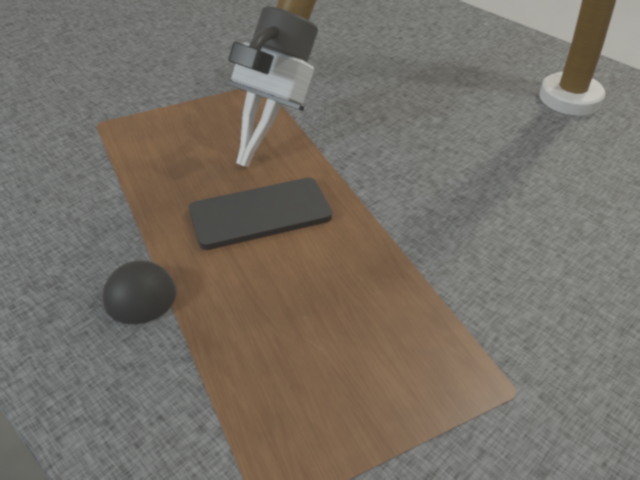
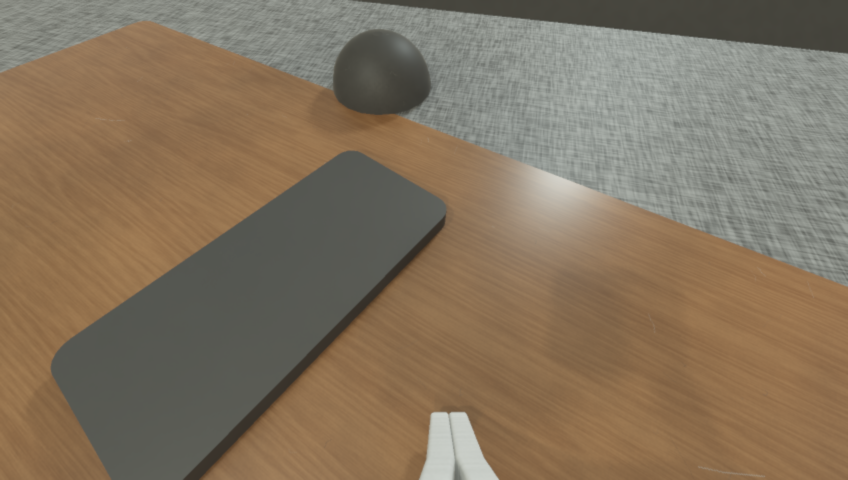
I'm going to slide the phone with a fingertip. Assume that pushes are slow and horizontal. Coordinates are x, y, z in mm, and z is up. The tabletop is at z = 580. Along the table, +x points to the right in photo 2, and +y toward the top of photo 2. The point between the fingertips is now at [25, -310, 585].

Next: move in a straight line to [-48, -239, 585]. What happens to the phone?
It slides, and turns counterclockwise by about 15° (seen from above).
